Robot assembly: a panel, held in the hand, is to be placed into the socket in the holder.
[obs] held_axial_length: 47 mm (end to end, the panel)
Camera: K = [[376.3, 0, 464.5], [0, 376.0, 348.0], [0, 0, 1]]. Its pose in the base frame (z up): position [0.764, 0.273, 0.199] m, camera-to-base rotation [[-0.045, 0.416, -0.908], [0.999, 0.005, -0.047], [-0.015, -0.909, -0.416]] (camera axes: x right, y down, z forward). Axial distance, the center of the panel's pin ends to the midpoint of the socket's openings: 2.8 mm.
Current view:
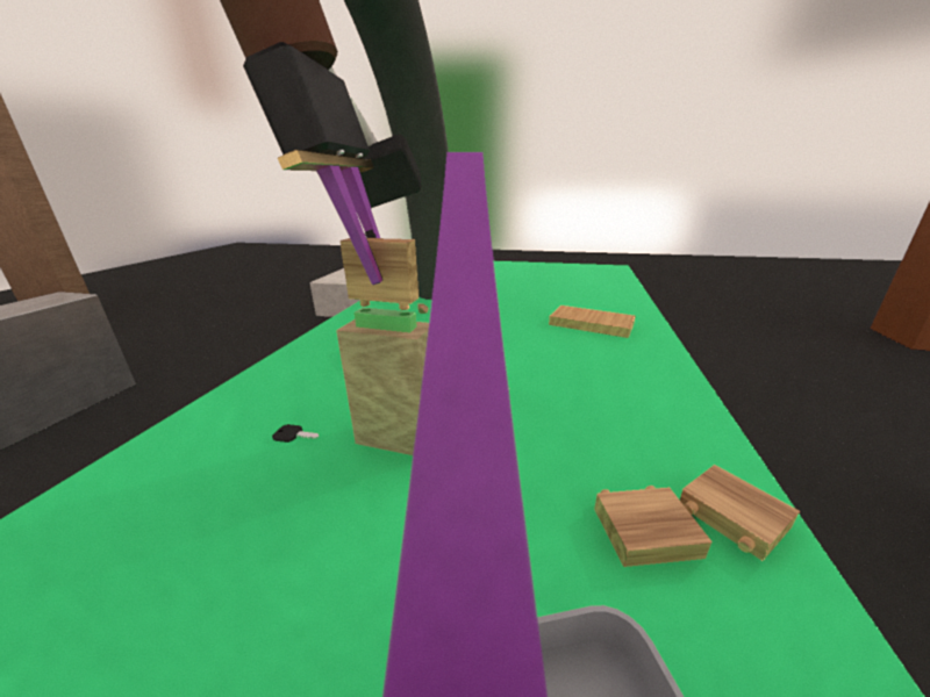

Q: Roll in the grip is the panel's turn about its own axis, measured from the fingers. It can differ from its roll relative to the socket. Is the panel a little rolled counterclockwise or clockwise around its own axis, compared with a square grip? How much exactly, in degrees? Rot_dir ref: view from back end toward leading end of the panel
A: 13 degrees clockwise

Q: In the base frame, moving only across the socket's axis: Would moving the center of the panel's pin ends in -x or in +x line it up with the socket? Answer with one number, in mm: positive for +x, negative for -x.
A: 2.9

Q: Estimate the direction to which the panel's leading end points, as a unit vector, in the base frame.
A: [0.00, 0.00, -1.00]

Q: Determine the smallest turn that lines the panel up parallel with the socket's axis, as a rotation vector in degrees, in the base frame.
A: [0, 0, 0]

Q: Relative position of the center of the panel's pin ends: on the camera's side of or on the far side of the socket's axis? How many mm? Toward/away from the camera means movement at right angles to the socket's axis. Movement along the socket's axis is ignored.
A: Can't tell exactly from this view: somewhere between 0.0 mm and 12.0 mm to the far side. I'd look again from closer, or from another side.

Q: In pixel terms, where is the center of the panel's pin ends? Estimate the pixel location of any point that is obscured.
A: (384, 307)

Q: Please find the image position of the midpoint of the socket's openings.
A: (384, 312)

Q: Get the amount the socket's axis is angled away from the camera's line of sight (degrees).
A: 72

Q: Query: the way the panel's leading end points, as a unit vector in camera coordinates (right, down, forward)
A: [0.02, 0.91, 0.41]

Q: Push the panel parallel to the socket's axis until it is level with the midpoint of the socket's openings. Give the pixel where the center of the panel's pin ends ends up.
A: (384, 310)

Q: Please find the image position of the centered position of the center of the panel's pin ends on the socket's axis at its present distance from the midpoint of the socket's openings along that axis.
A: (384, 308)

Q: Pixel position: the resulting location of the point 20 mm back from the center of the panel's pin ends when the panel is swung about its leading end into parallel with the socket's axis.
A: (381, 279)
